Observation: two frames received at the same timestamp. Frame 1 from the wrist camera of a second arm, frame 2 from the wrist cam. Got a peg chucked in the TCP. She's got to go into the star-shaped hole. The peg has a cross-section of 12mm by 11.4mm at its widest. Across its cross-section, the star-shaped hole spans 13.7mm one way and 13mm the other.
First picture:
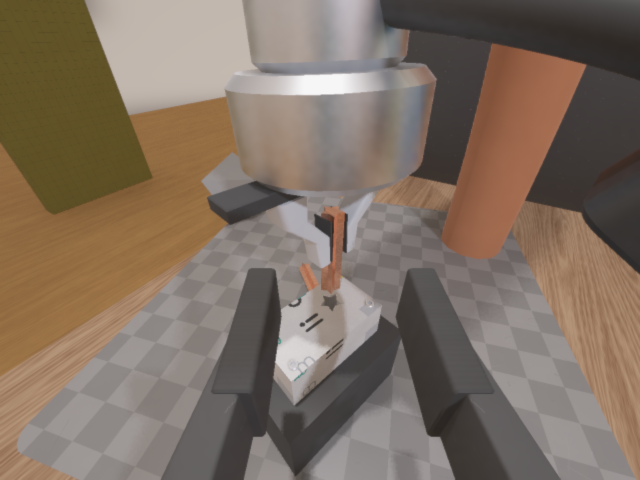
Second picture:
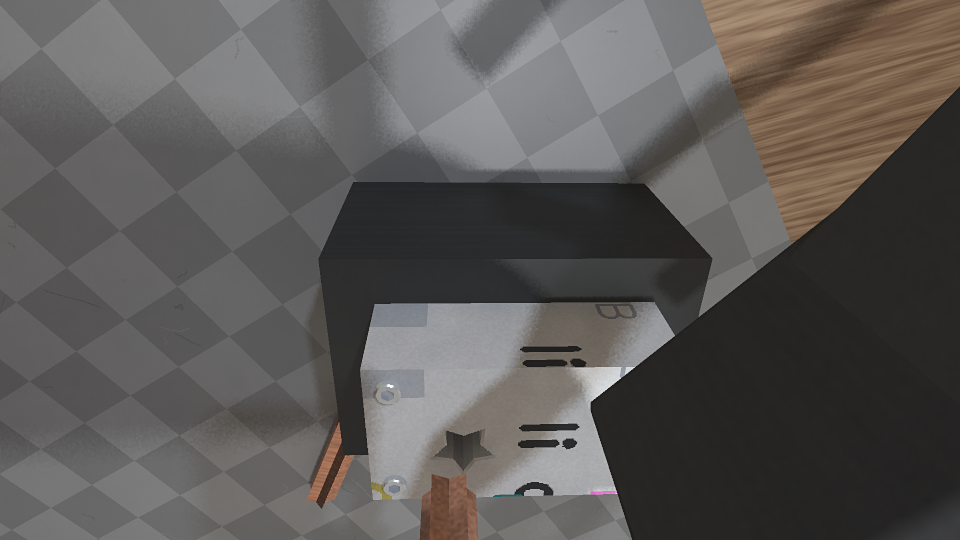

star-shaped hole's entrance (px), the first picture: (330, 301)
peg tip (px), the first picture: (330, 287)
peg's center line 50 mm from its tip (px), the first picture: (332, 219)
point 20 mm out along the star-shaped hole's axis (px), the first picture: (331, 278)
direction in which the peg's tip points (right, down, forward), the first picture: [0.00, 0.80, 0.59]
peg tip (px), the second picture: (449, 489)
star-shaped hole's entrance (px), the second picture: (463, 450)
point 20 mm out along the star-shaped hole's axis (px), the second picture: (465, 527)
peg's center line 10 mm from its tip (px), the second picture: (449, 529)
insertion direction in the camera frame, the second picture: [-0.05, -0.47, 0.88]
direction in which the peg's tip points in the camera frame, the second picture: [-0.05, -0.47, 0.88]
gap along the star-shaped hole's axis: 7.2 mm
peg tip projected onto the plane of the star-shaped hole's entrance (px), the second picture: (449, 464)
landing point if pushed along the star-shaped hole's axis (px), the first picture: (329, 294)
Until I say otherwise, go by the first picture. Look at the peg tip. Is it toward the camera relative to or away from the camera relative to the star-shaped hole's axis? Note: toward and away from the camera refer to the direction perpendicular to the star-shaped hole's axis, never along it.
away
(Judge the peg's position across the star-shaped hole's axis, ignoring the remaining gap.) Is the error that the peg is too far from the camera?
Yes
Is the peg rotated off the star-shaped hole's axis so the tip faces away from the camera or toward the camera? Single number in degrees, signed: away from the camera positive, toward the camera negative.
0
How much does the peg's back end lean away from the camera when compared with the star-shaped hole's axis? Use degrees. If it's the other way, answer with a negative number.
0
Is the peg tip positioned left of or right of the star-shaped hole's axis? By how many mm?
left, 0.8 mm
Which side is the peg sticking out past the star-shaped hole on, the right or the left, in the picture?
left
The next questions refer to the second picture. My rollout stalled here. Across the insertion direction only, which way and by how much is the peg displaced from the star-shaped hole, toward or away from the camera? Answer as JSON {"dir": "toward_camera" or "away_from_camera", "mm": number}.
{"dir": "away_from_camera", "mm": 4.3}
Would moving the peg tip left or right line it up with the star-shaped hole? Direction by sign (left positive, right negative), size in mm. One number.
-3.4
